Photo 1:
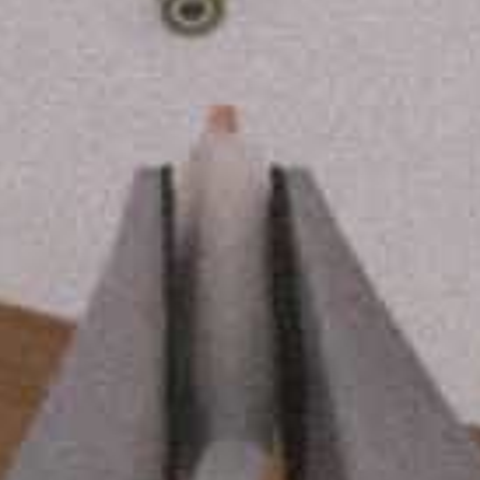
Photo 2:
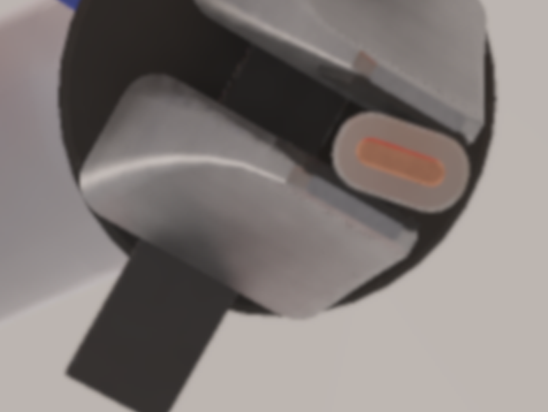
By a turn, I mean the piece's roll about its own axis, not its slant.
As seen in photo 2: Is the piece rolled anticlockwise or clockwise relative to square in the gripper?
anticlockwise
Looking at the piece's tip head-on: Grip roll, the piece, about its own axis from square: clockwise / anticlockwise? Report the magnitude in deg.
anticlockwise, 11°
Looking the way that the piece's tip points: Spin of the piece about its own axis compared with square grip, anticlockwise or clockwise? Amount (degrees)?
clockwise, 11°
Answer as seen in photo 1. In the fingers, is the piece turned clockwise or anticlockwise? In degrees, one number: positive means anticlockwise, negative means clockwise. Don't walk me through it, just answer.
-11
